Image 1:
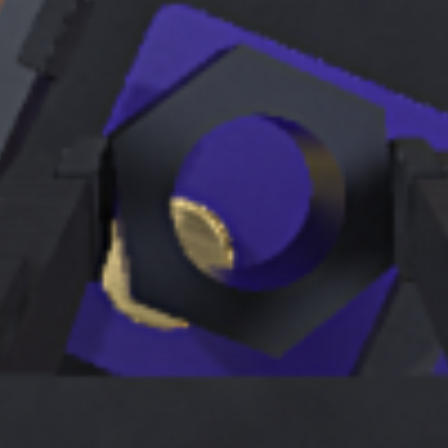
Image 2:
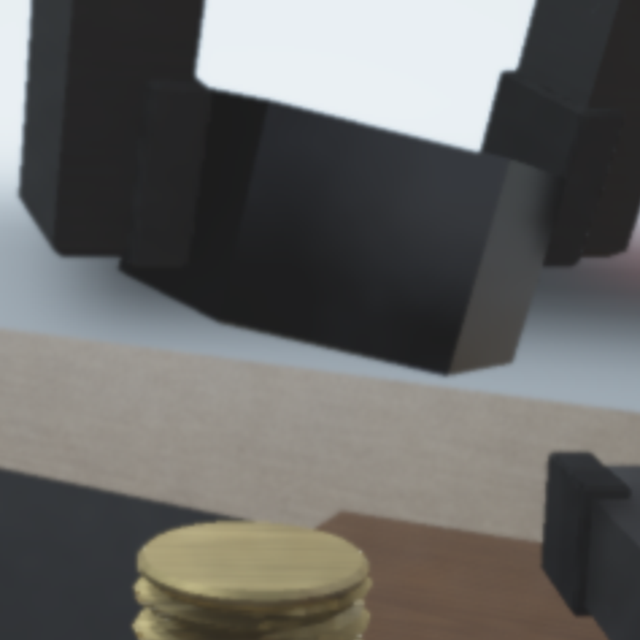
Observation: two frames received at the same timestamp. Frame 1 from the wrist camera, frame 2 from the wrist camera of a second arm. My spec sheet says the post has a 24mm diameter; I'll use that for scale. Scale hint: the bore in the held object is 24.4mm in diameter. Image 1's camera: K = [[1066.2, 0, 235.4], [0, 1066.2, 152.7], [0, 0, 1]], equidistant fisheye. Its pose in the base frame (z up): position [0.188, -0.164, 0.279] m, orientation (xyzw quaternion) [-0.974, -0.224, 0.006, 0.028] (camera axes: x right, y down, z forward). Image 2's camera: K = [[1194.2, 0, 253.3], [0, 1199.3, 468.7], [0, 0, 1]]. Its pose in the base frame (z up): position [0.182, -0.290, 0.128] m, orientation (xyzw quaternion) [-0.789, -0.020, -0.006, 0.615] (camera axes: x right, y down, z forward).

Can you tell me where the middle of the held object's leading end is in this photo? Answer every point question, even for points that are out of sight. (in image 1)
[235, 190]
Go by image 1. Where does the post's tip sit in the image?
[164, 264]
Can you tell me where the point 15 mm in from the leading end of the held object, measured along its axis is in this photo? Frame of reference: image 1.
[253, 199]
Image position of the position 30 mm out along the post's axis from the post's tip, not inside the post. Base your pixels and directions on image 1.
[150, 273]
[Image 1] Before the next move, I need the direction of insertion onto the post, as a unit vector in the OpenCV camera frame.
[0.00, 0.06, 1.00]
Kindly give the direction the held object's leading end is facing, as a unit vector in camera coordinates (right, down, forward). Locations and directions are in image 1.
[-0.17, -0.05, 0.98]
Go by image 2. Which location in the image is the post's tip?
[253, 553]
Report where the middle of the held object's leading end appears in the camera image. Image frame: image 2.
[317, 318]
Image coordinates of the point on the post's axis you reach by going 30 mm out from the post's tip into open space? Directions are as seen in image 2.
[264, 246]
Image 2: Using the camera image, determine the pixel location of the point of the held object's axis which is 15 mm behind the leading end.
[352, 180]
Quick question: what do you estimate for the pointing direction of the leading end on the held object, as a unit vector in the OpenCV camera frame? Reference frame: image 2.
[-0.23, 0.94, 0.26]
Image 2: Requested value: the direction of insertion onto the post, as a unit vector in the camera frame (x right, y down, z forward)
[-0.03, 0.97, 0.24]
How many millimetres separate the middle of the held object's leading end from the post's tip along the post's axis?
21.4 mm
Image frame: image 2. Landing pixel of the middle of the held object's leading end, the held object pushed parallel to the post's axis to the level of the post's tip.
[308, 508]
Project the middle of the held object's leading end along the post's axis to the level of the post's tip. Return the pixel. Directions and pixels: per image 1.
[235, 193]
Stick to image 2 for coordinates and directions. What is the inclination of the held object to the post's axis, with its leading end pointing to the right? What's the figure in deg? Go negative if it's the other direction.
-12
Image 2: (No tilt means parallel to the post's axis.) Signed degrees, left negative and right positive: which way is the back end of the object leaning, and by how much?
+12°
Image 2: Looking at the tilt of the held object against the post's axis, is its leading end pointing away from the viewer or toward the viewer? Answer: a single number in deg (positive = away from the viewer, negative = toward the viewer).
1
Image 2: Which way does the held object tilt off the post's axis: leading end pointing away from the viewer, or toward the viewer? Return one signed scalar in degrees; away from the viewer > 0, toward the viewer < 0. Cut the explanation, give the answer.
1
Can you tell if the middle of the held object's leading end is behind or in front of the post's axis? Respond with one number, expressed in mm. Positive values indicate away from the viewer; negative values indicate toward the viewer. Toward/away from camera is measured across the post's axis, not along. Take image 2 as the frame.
16.8
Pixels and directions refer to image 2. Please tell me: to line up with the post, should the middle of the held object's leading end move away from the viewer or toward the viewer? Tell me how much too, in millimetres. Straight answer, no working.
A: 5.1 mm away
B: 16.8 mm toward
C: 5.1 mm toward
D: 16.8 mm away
B
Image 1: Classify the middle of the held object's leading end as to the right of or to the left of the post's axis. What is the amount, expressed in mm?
right, 12.6 mm
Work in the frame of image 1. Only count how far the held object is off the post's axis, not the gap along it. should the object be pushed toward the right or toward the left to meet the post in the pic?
toward the left
